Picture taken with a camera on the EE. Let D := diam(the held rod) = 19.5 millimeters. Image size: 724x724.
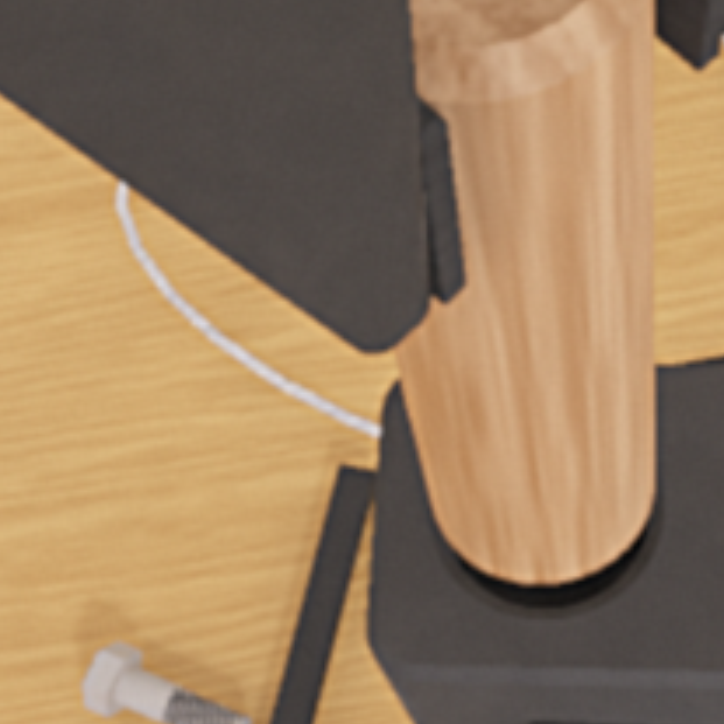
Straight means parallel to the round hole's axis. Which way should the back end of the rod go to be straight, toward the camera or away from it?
Toward the camera, by 8°.
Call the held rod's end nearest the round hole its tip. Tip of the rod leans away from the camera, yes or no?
No
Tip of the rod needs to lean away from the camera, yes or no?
Yes
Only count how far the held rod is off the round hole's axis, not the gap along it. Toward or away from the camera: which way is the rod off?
Toward the camera
